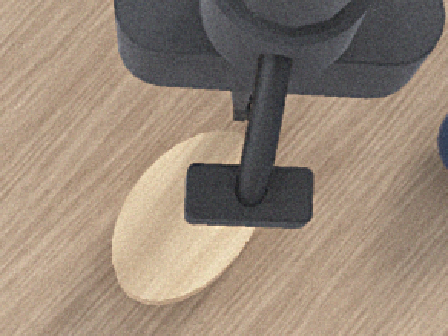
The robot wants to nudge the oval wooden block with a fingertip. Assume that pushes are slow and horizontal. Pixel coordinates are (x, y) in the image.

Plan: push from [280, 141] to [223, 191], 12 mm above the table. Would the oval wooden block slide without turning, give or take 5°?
Yes
